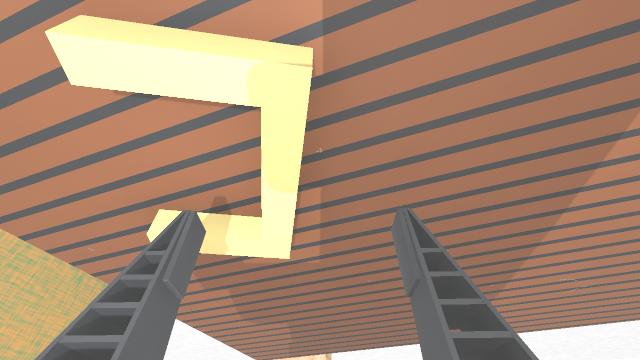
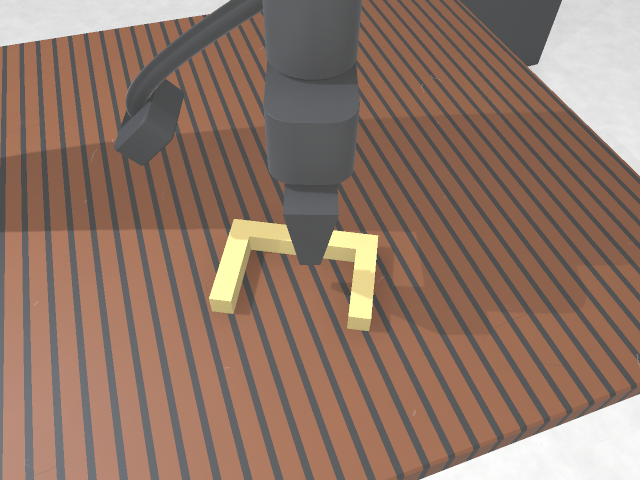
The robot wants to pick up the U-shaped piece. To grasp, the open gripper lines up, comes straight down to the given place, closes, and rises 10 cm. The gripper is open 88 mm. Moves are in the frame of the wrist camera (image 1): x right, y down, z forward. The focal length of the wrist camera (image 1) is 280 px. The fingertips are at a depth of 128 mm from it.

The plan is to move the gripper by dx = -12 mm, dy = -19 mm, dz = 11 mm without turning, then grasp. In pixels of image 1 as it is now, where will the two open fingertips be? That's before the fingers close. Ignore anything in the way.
[188, 179] and [364, 177]

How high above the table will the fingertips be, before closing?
10 mm

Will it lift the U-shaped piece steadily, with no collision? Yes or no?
Yes

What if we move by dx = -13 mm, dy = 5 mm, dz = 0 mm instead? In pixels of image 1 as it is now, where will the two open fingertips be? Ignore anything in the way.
[173, 231] and [365, 229]
